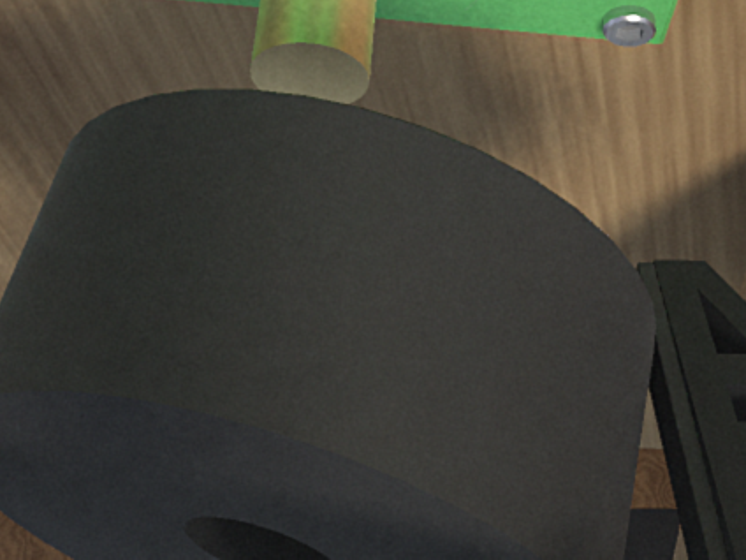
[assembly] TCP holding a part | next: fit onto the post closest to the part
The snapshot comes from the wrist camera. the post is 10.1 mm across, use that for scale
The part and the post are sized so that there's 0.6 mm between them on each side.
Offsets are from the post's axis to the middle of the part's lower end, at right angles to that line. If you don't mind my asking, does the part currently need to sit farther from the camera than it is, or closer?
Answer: farther
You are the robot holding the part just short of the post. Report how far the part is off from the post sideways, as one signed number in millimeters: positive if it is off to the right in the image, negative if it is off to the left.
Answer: +4.5 mm
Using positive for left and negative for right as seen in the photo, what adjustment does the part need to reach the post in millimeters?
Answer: +4.5 mm
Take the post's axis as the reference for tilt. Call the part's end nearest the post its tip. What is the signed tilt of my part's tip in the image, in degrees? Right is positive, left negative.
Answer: 10°
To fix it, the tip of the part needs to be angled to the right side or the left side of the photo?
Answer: It needs to be angled to the left side.
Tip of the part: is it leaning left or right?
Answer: Right.
